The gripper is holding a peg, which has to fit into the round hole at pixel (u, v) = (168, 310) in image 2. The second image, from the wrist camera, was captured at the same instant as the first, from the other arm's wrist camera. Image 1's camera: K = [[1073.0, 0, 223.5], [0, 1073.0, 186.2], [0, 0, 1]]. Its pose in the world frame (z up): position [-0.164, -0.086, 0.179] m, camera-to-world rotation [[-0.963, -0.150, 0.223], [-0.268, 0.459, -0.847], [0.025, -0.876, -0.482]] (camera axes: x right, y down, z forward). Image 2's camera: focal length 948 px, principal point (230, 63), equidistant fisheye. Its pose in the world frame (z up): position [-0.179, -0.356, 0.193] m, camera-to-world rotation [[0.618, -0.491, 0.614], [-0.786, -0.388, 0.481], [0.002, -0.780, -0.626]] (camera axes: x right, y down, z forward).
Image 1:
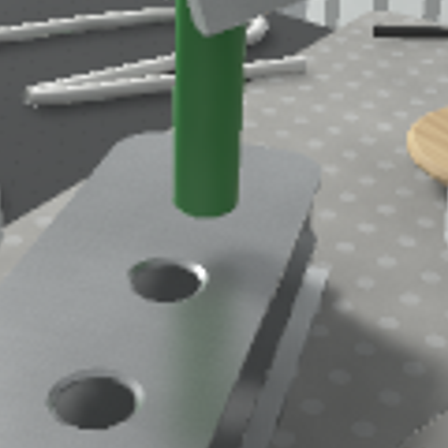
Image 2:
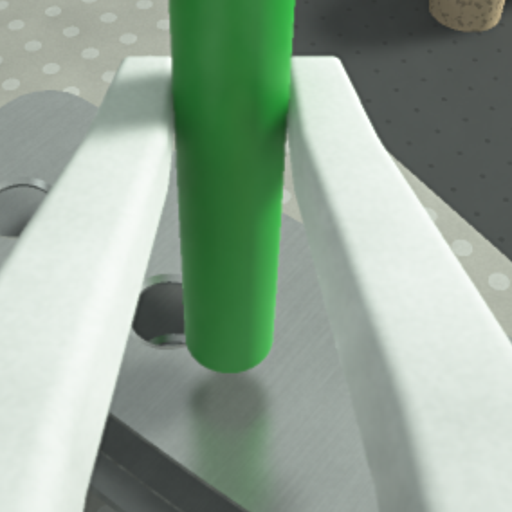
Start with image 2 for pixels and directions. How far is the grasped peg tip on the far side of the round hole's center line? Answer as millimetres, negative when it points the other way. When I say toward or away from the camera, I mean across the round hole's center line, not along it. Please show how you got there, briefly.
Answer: Image 2: bottom at (229, 340), round hole at (168, 310)
Image 1: bottom at (205, 204), round hole at (166, 278)
Let g be the gap along the axis, d the offset away from image 2's camera, and s the offset to the right in image 2
s ≈ 10.9 mm
In image 2 it looks -6.1 mm out along the axis: 0.59 g + 0.8 d - 0.04 s = -6.1
In image 1 it looks 17.3 mm out along the axis: 0.83 g - 0.22 d + 0.51 s = 17.3
Solving: g = 10.3 mm, d = -14.6 mm
So: -14.6
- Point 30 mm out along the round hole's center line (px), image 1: (166, 161)
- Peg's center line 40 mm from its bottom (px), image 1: (210, 43)
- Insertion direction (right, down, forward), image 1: [-0.02, 0.88, 0.48]
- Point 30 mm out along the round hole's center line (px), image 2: (160, 206)
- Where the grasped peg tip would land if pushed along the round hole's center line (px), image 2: (229, 371)
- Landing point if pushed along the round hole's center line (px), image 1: (204, 241)
